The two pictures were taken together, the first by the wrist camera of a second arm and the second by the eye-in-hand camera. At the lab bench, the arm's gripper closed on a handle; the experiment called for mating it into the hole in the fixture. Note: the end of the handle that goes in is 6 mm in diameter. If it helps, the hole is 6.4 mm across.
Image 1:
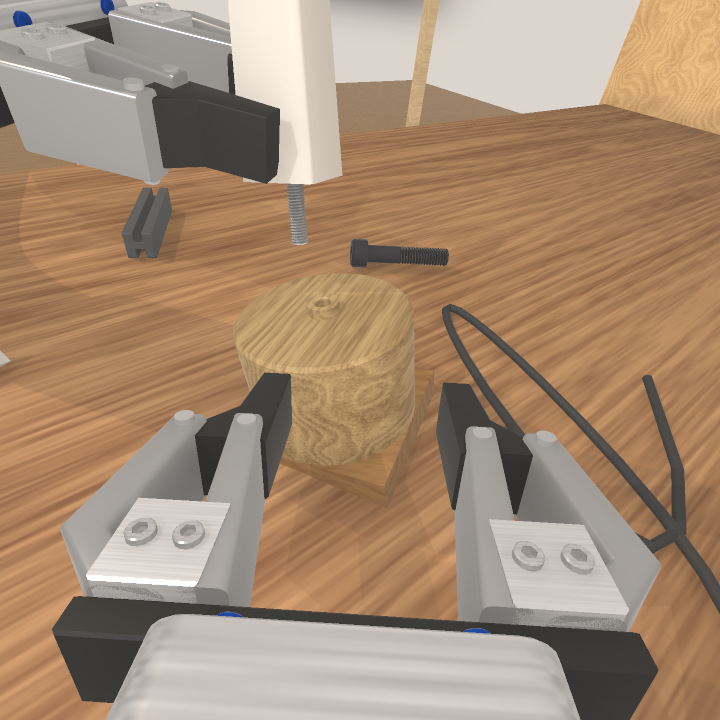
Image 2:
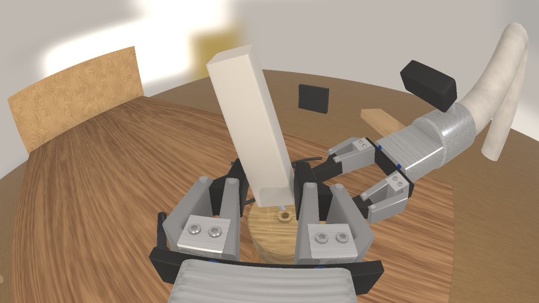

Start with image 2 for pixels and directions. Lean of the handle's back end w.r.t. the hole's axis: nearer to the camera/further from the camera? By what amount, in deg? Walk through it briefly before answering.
Tip at (282, 207)
50 mm back along its center line: (266, 161)
If it were straight, that would be at (281, 161)
The difference has a component of 1.4 px further from the camera
At about 1.23 px/mm, that's 1.4 / 1.23 = 1.1 mm
Its back end leans asin(1.1 / 50) = 1° that way, so its tip points nearer to the camera
Answer: further, 1 deg
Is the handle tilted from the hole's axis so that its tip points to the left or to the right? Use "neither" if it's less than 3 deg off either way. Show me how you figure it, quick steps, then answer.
Tip at (282, 207)
50 mm back along its center line: (266, 161)
If it were straight, that would be at (281, 161)
The difference has a component of 14.2 px to the left
At about 1.72 px/mm, that's 14.2 / 1.72 = 8.3 mm
Its back end leans asin(8.3 / 50) = 10° that way, so its tip points to the right
Answer: right
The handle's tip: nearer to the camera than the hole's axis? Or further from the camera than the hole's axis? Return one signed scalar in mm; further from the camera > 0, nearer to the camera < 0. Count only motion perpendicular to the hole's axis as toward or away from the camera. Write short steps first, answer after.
Image 2: tip at (282, 207), hole at (285, 215)
Image 1: tip at (299, 243), hole at (322, 301)
Let g be the gap along the axis, d the offset away from image 2's camera, and s the offset to the right in image 2
s ≈ -1.7 mm
In image 2 it looks 5.7 mm out along the axis: 0.5 g + 0.87 d + 0.01 s = 5.7
In image 1 it looks 21.5 mm out along the axis: 0.87 g - 0.21 d - 0.44 s = 21.5
Solving: g = 22.3 mm, d = -6.3 mm
Answer: -6.3
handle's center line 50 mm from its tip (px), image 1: (286, 75)
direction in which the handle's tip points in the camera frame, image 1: [0.01, 0.88, 0.48]
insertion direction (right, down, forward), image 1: [0.09, 0.79, 0.61]
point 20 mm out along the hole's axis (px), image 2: (284, 202)
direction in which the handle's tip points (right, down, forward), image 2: [0.23, 0.73, 0.64]
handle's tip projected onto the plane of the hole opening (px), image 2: (283, 221)
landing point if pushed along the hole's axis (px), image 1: (309, 298)
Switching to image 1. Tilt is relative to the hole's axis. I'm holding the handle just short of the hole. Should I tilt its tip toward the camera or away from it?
Away from the camera.
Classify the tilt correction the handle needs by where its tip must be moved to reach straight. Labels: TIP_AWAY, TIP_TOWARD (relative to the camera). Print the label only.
TIP_AWAY
